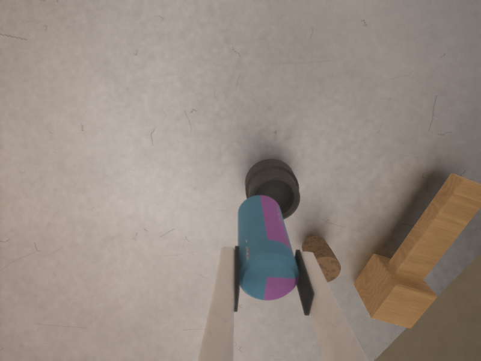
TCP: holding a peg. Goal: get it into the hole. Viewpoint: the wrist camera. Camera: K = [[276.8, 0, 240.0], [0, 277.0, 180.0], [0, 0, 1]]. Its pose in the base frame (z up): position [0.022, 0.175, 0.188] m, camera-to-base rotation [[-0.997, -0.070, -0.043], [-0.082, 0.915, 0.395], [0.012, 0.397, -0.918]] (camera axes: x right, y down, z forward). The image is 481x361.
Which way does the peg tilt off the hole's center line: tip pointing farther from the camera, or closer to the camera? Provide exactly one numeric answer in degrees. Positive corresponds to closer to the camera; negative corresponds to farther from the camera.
0.0

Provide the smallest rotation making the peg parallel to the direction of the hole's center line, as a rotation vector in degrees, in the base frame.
[0, 0, 0]

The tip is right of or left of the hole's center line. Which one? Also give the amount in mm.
Left, 11.3 mm

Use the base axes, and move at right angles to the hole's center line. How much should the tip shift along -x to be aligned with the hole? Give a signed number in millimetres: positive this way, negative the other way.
+11.0

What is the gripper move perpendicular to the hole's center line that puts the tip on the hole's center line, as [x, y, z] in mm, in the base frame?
[-11.0, -2.8, 0.0]
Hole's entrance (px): [274, 199]
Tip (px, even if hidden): [259, 212]
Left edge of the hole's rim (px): [254, 203]
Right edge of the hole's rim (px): [294, 195]
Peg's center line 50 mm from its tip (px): [267, 269]
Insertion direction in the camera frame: [-0.01, -0.40, 0.92]
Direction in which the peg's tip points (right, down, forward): [-0.01, -0.40, 0.92]
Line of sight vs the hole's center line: 28.4°
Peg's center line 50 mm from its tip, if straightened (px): [267, 269]
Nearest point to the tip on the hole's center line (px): [277, 209]
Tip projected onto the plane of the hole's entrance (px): [257, 202]
